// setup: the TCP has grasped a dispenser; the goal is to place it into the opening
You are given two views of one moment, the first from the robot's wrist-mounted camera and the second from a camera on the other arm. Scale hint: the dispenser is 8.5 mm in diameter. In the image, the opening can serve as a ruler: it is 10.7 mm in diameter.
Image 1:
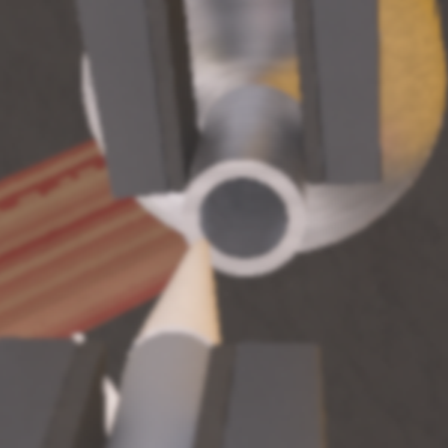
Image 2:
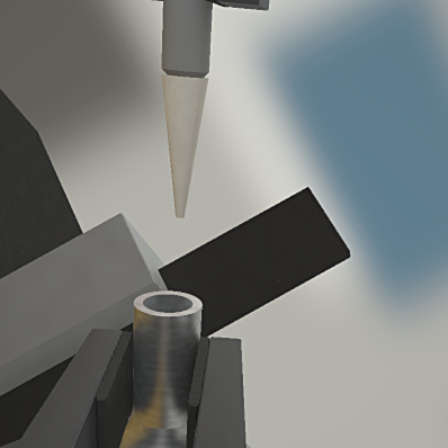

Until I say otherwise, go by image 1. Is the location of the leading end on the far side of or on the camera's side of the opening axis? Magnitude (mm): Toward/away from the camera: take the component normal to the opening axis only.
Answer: 5.2 mm to the camera's side
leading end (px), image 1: (200, 246)
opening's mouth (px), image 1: (243, 218)
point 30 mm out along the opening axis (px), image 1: (224, 335)
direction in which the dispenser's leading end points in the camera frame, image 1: [-0.04, -0.42, 0.91]
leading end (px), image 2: (180, 217)
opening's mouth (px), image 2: (168, 303)
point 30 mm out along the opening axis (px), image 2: (172, 164)
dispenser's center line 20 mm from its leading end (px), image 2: (184, 111)
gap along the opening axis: 20.9 mm
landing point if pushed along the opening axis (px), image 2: (176, 314)
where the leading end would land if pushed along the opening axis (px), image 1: (216, 171)
